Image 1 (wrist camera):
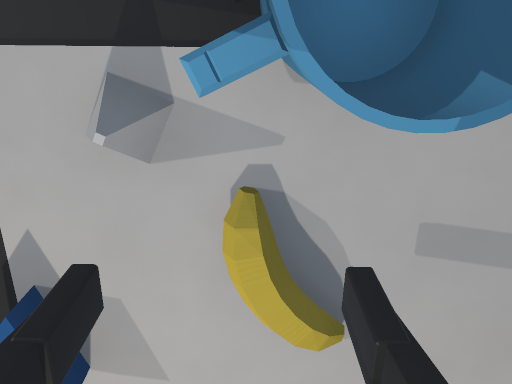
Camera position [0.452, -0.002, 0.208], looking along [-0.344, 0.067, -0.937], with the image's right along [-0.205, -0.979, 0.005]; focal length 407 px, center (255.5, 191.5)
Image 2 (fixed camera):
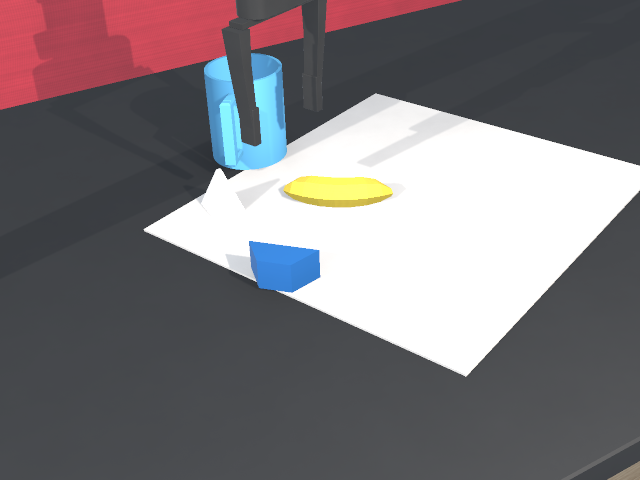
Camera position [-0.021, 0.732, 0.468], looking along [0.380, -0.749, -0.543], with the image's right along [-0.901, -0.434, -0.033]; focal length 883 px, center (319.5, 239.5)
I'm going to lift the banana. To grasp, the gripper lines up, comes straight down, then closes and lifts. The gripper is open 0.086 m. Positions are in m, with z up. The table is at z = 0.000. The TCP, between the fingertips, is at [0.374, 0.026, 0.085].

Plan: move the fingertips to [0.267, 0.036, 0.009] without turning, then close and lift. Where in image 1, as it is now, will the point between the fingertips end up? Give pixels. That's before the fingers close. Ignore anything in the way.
[255, 363]

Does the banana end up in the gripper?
No
